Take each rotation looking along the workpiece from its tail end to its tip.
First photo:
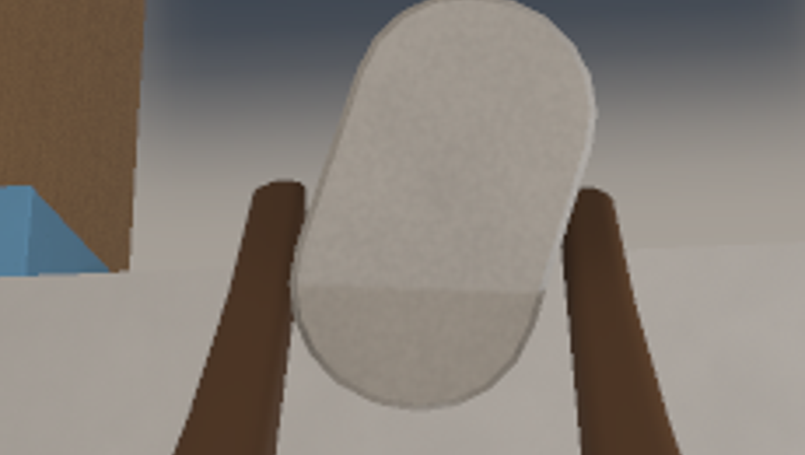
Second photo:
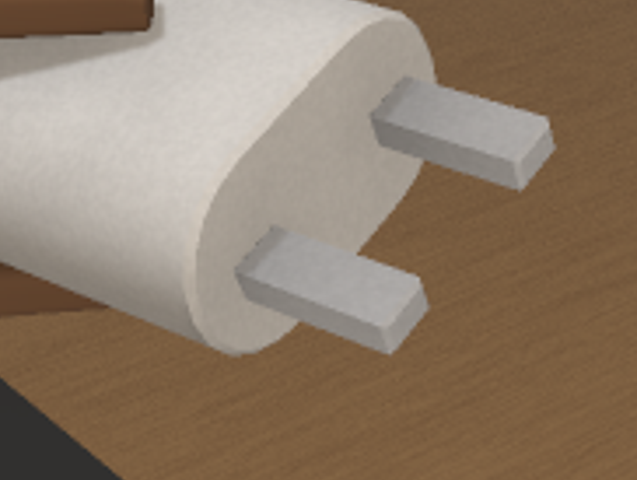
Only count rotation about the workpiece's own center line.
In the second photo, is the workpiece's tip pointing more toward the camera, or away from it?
toward
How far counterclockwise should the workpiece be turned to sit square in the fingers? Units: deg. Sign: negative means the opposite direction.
17.7
